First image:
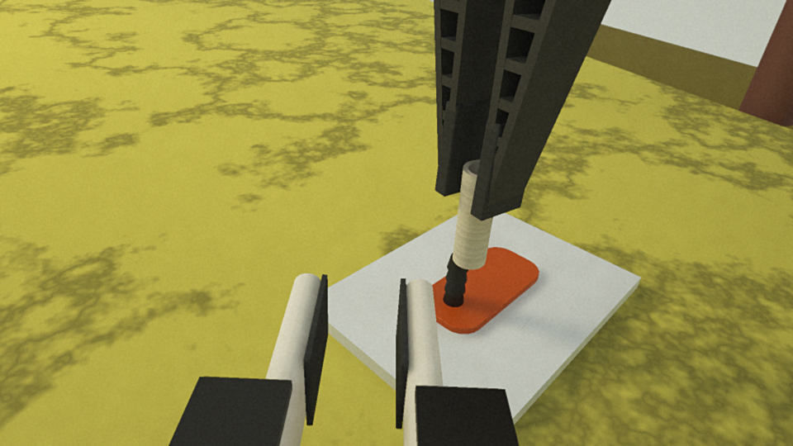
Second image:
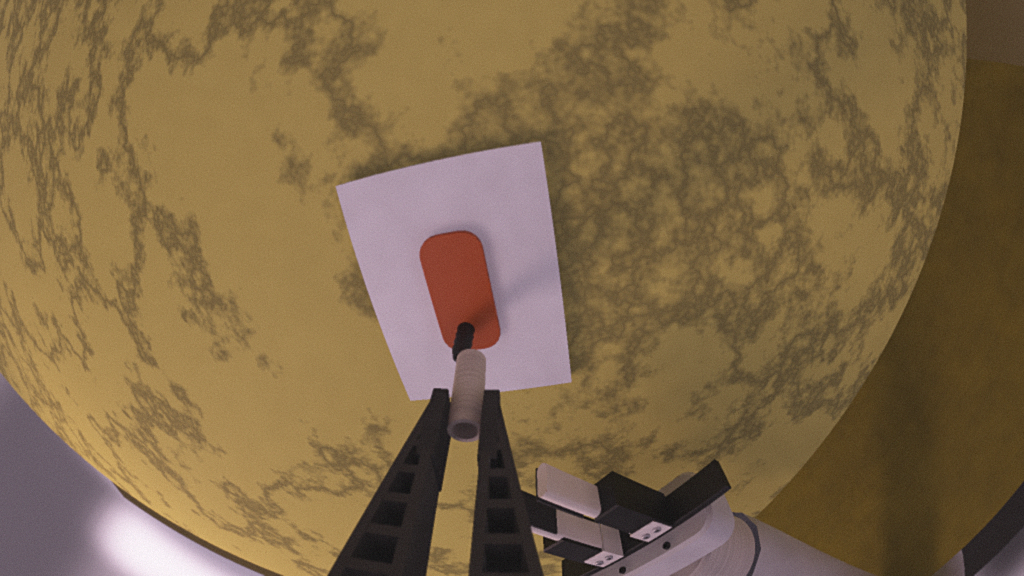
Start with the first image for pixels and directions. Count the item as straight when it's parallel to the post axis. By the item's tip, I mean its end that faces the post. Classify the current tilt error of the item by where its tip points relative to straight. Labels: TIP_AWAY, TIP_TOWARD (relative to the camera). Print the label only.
TIP_AWAY
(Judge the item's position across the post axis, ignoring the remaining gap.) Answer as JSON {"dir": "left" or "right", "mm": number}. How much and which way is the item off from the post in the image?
{"dir": "right", "mm": 3.9}
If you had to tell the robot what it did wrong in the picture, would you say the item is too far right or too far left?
I'd say it's too far right.
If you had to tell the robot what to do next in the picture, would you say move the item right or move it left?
I'd say move it left.
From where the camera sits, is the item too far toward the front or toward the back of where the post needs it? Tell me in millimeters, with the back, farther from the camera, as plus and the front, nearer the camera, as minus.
-3.5 mm
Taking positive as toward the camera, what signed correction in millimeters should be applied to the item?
-3.5 mm
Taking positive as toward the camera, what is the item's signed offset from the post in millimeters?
+3.5 mm
